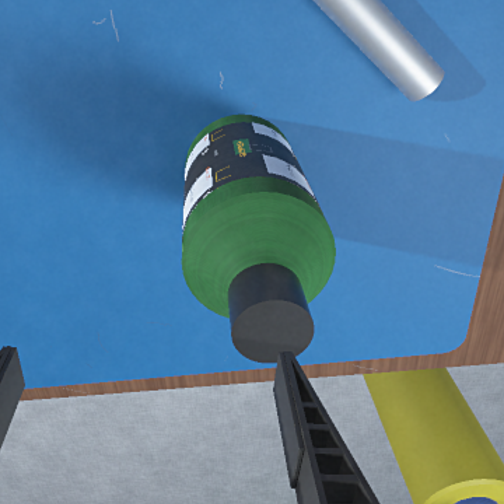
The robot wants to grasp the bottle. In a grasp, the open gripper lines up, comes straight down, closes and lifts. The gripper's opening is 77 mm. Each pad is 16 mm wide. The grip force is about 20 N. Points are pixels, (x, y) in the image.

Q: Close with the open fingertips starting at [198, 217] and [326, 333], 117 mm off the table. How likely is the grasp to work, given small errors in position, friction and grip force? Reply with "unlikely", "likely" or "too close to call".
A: likely
